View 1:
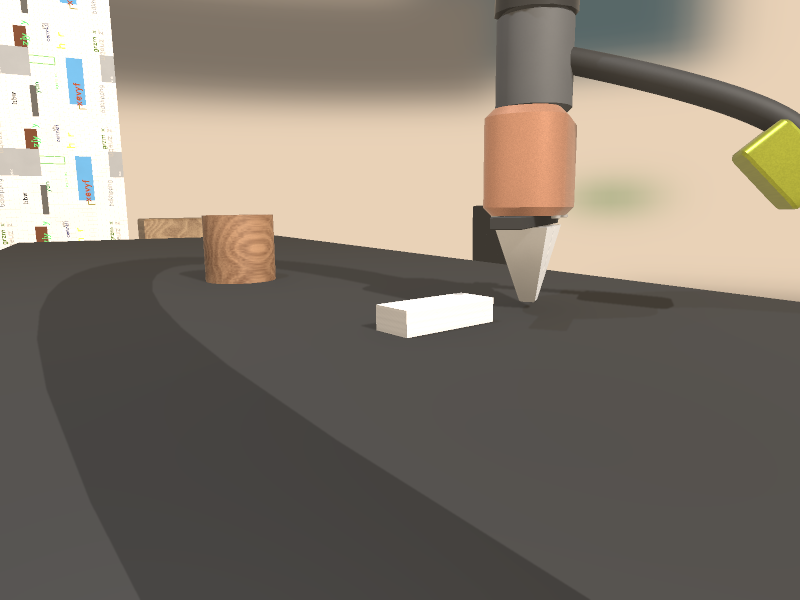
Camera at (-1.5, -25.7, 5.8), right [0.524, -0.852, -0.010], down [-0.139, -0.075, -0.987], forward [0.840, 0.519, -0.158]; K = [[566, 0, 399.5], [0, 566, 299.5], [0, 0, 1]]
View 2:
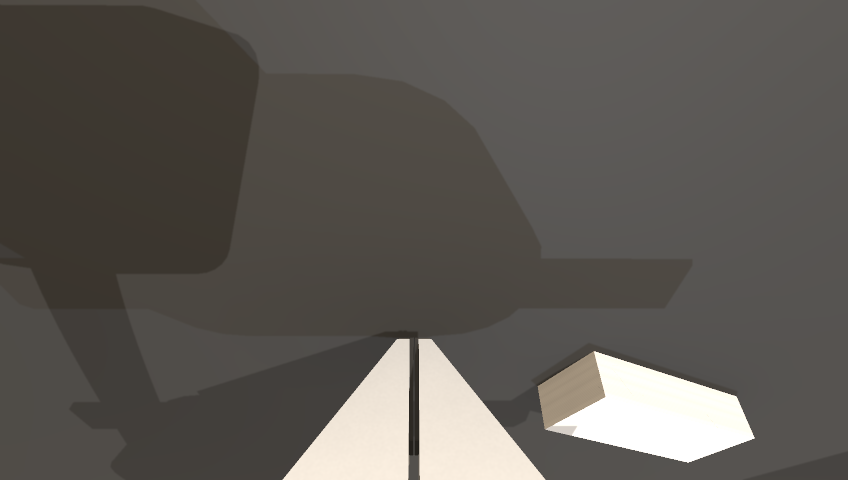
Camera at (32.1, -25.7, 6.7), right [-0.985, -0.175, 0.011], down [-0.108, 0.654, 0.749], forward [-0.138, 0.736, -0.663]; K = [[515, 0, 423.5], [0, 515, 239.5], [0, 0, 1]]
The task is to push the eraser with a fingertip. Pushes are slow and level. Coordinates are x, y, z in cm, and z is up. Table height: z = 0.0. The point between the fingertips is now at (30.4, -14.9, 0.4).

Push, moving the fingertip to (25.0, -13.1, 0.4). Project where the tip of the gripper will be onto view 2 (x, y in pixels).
(593, 392)

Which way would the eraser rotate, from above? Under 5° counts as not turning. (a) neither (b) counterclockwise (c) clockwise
a
